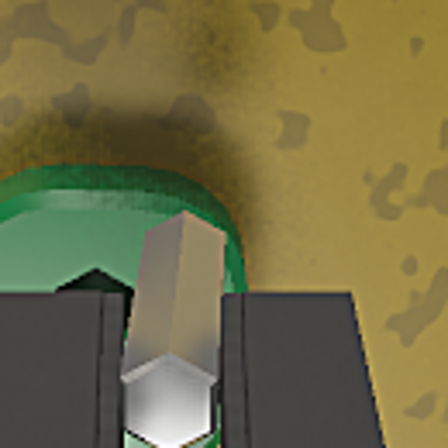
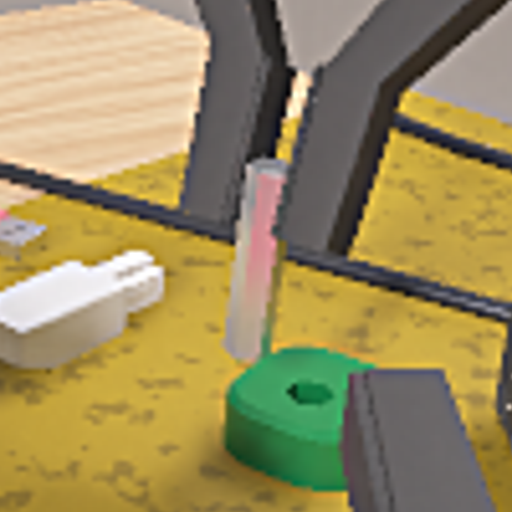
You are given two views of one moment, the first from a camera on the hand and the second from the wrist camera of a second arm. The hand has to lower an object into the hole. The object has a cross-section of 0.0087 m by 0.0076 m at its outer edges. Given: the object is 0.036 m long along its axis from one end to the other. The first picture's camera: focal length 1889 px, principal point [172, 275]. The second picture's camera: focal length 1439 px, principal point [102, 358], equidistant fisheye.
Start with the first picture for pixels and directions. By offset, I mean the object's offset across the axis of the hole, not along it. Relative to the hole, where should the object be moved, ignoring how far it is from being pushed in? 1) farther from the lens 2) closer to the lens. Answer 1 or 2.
1

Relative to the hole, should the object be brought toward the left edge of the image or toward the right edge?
It should be brought toward the left edge.

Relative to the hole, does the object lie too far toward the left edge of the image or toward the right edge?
It lies too far toward the right edge.

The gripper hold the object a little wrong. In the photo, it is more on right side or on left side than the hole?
Right side

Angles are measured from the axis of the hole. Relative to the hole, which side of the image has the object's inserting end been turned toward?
Right

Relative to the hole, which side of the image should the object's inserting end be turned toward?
Left

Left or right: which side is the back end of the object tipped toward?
Left

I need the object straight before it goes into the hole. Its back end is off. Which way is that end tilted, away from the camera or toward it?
Away from the camera.

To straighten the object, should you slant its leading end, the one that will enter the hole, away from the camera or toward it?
away

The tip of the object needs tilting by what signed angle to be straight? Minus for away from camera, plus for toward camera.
-2°
